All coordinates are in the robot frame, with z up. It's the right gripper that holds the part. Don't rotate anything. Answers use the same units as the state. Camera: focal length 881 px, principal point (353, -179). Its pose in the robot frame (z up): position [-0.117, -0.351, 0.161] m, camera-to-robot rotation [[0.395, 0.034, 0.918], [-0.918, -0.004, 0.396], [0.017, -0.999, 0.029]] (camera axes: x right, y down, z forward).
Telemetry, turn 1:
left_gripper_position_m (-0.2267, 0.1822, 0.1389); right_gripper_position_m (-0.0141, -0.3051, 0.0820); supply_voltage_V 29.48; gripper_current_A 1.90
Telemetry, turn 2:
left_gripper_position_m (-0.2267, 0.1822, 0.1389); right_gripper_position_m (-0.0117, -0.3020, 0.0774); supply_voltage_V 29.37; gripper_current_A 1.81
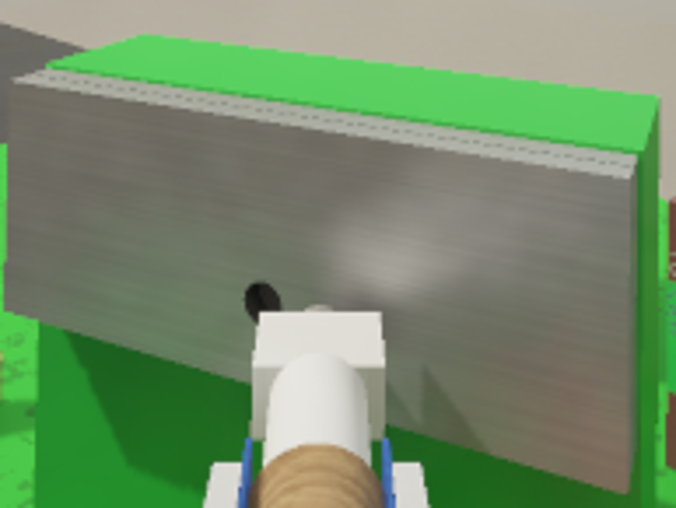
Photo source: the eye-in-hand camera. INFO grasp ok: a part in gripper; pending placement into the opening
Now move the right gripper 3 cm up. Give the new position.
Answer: (-0.0117, -0.3020, 0.1074)

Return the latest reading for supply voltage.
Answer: 29.37 V

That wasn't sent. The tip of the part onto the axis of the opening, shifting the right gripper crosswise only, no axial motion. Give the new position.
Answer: (-0.0117, -0.2896, 0.0777)
